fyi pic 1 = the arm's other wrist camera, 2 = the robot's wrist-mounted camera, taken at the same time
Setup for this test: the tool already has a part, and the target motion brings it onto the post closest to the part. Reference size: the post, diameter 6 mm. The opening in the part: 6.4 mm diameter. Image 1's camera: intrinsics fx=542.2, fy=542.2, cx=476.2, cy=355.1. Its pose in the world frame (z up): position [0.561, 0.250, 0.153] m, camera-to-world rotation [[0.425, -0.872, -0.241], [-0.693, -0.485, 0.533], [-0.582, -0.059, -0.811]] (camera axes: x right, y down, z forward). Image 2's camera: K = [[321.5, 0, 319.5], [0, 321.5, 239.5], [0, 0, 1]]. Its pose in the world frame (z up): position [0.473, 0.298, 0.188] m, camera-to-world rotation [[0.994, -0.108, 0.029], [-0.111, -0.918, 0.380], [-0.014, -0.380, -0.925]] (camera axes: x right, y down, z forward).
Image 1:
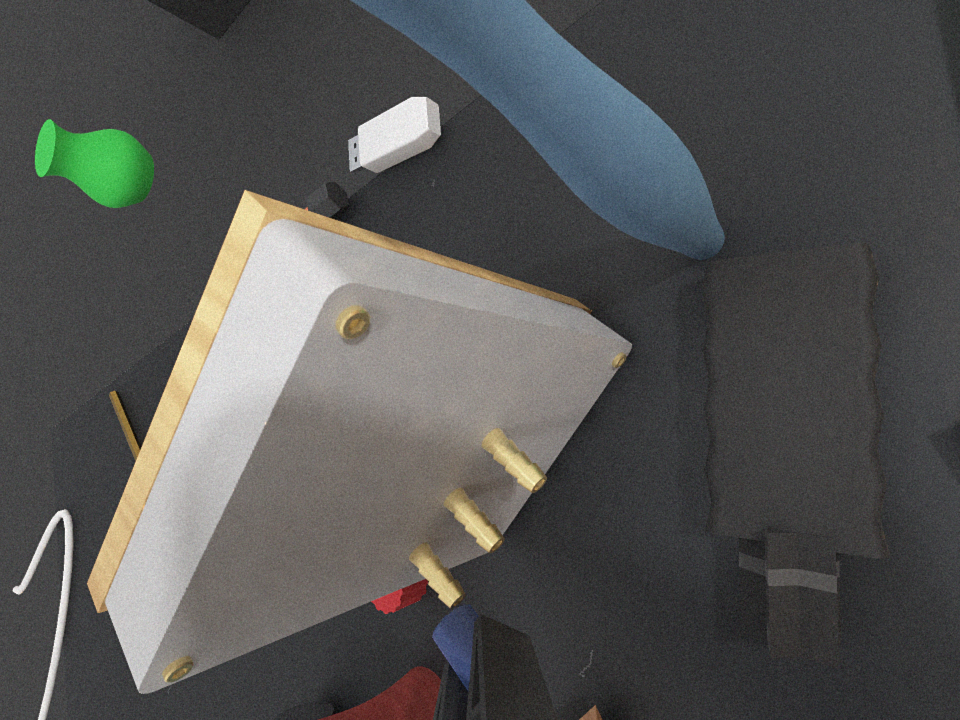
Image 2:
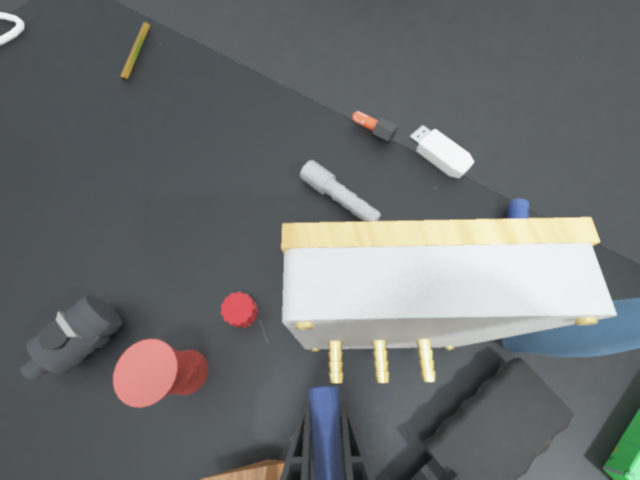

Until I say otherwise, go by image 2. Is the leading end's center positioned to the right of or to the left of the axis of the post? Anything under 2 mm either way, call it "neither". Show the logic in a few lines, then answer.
Leading end at (323, 387), post at (336, 382)
Gap along the axis ≈ 1.5 mm
Pushed straight on, it lands at (323, 383)
Its miss has a component of 13.0 px to the left
Scale that way ≈ 2.5 px/mm
Offset = 13.0 / 2.5 = 5.2 mm
Answer: Left
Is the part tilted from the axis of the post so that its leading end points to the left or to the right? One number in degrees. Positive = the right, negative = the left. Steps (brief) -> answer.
Leading end at (323, 387)
20 mm back along its center line: (327, 446)
If it were straight, that would be at (324, 446)
The difference has a component of 2.7 px to the right
At about 2.69 px/mm, that's 2.7 / 2.69 = 1.0 mm
Its rear end leans asin(1.0 / 20) = 3° that way, so its leading end points to the left
Answer: -3
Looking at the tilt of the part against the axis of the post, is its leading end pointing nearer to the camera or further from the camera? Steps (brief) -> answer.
Leading end at (323, 387)
20 mm back along its center line: (327, 446)
If it were straight, that would be at (324, 446)
The difference has a component of 1.2 px nearer to the camera
At about 0.58 px/mm, that's 1.2 / 0.58 = 2.1 mm
Its rear end leans asin(2.1 / 20) = 6° that way, so its leading end points further from the camera
Answer: Further
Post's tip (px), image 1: (458, 601)
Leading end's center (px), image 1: (451, 621)
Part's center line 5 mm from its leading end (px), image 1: (464, 638)
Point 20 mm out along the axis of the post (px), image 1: (515, 674)
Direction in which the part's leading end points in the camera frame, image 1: [-0.61, -0.52, 0.60]
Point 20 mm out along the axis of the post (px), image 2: (338, 441)
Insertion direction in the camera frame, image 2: [-0.01, -0.92, 0.38]
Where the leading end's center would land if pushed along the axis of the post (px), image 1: (447, 616)
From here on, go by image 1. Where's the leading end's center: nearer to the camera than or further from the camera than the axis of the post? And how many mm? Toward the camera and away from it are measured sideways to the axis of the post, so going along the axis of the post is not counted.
Further, 3.4 mm
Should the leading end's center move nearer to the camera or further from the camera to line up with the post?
Nearer
